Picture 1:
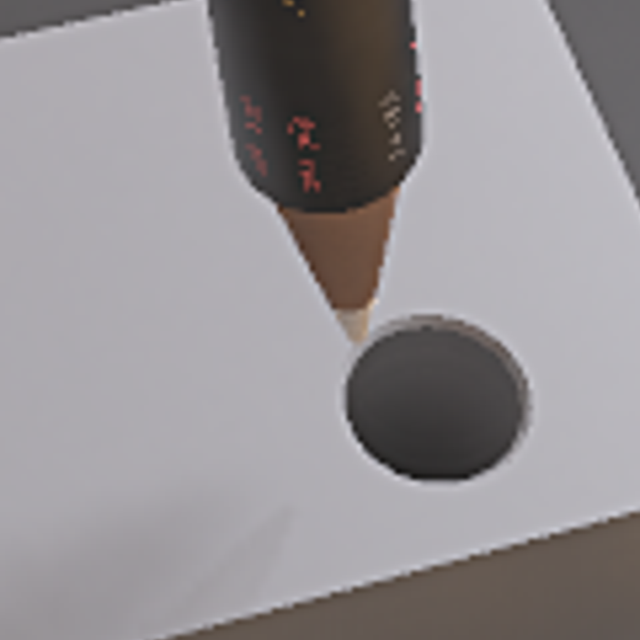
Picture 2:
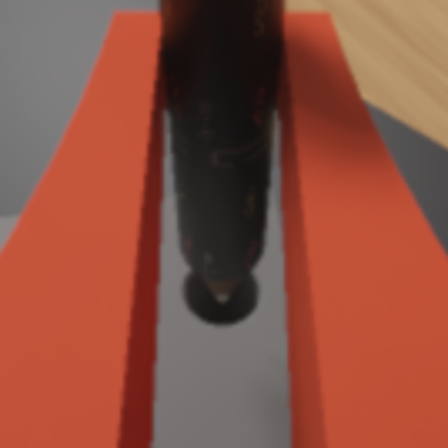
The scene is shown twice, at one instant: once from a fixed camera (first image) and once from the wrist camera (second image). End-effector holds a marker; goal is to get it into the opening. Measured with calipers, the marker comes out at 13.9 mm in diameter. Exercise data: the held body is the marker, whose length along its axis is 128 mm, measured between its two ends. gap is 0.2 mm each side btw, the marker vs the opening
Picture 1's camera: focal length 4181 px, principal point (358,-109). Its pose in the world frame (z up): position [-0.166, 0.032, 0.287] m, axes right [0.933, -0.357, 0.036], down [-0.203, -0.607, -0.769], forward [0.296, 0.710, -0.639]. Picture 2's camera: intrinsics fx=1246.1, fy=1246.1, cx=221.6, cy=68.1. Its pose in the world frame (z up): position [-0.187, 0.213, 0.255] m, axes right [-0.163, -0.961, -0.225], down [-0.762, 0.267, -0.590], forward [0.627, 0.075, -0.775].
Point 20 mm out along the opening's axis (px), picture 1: (470,267)
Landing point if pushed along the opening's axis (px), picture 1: (340,406)
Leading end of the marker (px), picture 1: (357,336)
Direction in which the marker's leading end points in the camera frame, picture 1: [0.07, 0.59, 0.81]

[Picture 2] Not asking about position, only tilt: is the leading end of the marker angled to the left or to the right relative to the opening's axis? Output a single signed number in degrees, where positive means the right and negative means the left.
1
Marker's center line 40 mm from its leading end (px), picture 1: (316,49)

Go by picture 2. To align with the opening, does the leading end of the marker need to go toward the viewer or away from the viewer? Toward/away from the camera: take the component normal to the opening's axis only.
Away

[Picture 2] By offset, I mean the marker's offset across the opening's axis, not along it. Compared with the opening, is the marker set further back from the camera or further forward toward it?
Further forward
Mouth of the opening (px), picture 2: (222,290)
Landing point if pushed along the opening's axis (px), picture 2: (221,326)

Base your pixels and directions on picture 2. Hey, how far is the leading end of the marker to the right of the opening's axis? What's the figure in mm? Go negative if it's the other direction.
0
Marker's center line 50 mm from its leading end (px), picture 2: (222,189)

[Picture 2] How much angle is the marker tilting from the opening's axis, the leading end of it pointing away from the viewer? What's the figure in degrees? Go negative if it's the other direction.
11
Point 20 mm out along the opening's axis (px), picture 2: (224,235)
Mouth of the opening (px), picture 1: (434,399)
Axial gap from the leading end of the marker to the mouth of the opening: 11 mm
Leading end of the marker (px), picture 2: (222,298)

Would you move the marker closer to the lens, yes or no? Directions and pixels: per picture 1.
No
